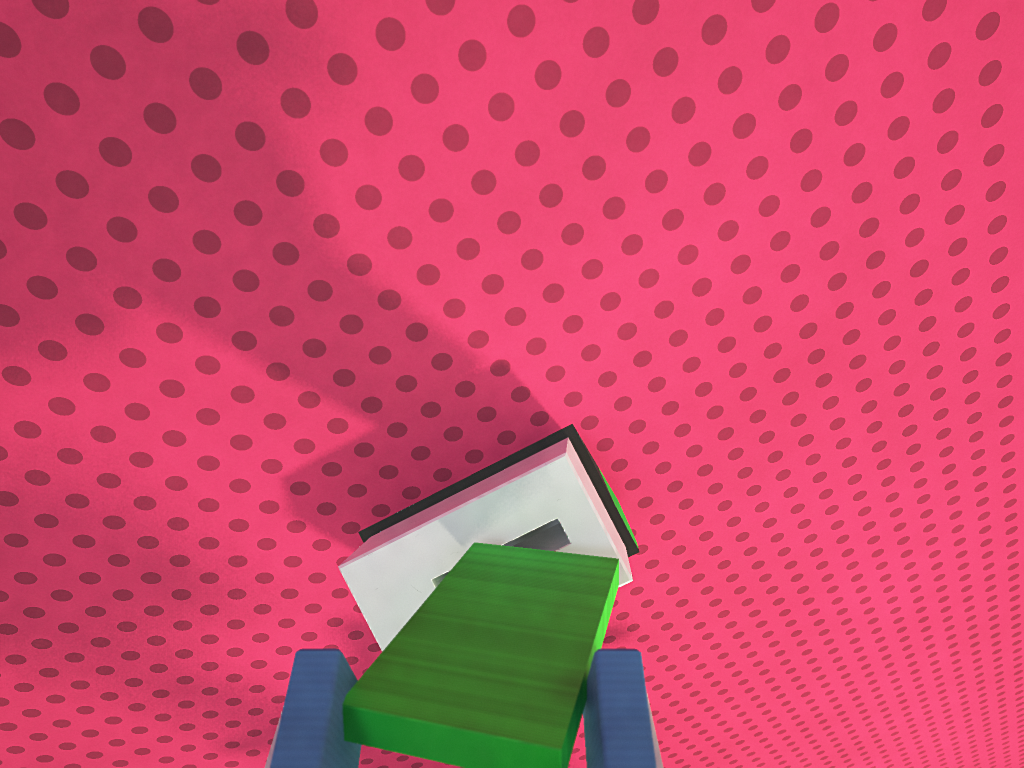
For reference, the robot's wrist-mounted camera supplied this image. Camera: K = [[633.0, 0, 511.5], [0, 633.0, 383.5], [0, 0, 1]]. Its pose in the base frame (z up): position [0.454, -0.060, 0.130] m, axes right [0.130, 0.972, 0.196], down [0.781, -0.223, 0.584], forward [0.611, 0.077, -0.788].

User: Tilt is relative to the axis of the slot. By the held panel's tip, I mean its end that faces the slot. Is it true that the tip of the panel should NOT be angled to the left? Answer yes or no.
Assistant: no
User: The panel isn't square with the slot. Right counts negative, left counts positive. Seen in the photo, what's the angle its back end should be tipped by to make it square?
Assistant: -9°
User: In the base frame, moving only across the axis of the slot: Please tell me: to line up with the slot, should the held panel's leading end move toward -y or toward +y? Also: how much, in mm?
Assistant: -y, 11.1 mm
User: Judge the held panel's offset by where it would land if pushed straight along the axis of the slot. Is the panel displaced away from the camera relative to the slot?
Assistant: No
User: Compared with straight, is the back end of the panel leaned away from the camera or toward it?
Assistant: Away from the camera
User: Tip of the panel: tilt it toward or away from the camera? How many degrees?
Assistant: Away, 10°
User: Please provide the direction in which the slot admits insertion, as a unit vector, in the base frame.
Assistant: [0.58, 0.19, -0.79]
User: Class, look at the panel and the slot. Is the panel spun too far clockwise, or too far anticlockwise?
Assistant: clockwise
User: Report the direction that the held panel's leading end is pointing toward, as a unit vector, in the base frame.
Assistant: [0.47, 0.40, -0.79]
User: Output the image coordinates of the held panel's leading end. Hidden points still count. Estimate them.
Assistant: (544,562)
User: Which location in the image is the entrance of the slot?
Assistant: (500,561)
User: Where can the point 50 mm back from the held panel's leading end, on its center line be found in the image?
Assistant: (468,701)
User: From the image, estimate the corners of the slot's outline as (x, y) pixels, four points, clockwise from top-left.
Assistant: (431,579), (557,518), (570,543), (444,604)
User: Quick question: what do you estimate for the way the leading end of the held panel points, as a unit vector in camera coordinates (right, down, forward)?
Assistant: [0.29, -0.18, 0.94]
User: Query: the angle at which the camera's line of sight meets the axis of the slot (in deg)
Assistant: 20 degrees
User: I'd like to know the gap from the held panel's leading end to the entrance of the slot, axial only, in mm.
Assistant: 5.1 mm
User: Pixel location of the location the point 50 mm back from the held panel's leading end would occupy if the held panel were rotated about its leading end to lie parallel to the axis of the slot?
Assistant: (526,670)
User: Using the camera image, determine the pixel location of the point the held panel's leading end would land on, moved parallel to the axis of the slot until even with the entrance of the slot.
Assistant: (545,555)
